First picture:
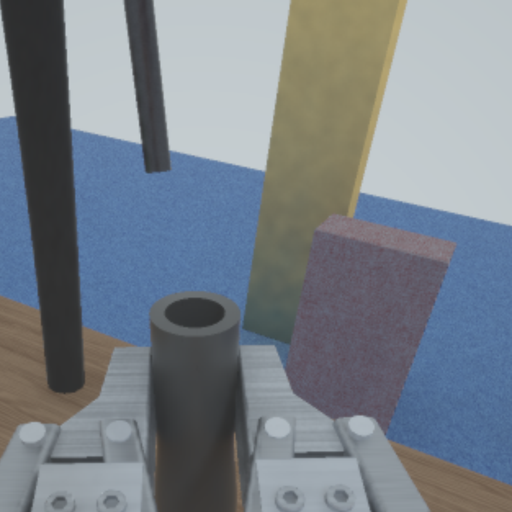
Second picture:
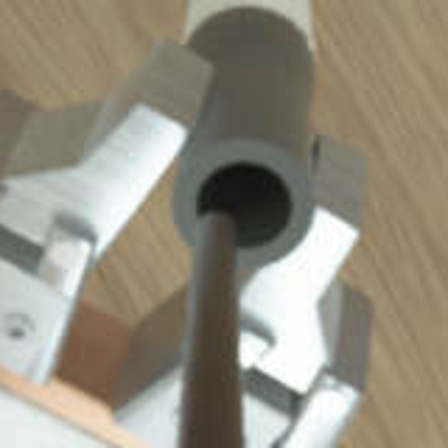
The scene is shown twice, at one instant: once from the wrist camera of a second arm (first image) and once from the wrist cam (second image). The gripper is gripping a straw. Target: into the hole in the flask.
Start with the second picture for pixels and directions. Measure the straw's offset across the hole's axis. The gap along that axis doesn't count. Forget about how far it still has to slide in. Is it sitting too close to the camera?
Yes
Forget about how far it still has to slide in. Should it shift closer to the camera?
No
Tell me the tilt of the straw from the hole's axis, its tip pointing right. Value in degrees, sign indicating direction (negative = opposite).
-1
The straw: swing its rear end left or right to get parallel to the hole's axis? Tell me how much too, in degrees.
1° left
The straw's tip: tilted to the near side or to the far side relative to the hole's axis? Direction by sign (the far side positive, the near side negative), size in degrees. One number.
11
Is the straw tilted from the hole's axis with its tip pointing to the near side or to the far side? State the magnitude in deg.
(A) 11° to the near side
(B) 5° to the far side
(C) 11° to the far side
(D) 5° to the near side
C
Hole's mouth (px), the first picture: (194, 312)
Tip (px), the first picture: (158, 171)
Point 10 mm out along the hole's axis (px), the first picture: (194, 265)
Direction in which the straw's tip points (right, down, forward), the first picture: [0.09, 0.89, 0.45]
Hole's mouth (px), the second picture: (244, 205)
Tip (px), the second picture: (216, 233)
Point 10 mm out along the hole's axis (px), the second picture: (243, 237)
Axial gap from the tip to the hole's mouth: 25.8 mm
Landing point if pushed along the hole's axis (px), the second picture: (221, 152)
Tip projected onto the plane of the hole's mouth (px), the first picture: (163, 301)
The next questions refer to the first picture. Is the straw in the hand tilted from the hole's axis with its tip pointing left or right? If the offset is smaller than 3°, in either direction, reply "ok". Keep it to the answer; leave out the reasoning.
Right
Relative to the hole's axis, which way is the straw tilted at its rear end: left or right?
Left
